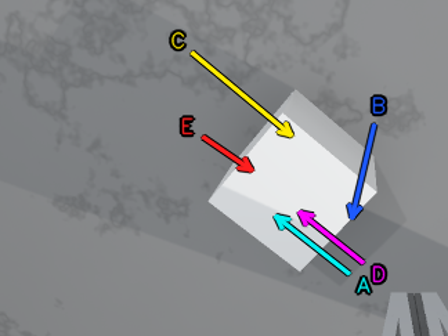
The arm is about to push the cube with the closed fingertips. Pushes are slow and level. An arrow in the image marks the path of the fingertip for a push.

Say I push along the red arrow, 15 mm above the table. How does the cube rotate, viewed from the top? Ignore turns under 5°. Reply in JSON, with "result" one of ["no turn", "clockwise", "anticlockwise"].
{"result": "anticlockwise"}

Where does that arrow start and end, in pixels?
From [203, 137] to [251, 169]
